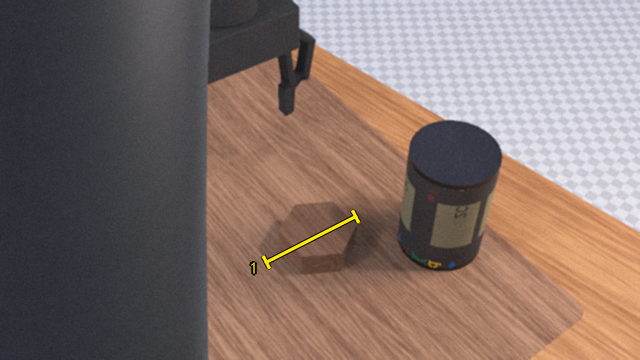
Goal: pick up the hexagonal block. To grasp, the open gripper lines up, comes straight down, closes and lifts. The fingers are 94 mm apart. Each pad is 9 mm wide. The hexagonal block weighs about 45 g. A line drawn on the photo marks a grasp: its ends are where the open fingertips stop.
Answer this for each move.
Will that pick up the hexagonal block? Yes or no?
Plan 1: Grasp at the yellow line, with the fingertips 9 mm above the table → Yes
